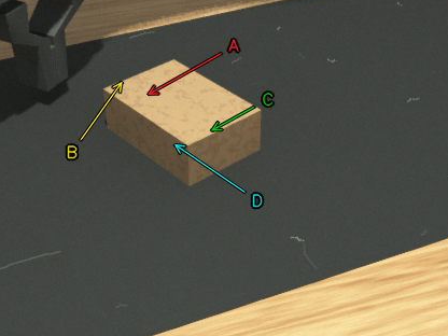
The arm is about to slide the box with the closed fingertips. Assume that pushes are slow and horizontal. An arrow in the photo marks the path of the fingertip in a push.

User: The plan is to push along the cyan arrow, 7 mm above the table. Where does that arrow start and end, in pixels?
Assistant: From [244, 192] to [175, 144]

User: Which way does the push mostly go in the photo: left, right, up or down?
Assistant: left

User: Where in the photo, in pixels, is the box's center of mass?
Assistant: [181, 119]

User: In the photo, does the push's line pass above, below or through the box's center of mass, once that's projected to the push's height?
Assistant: Below it

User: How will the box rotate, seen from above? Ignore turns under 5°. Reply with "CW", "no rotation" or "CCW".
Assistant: CW
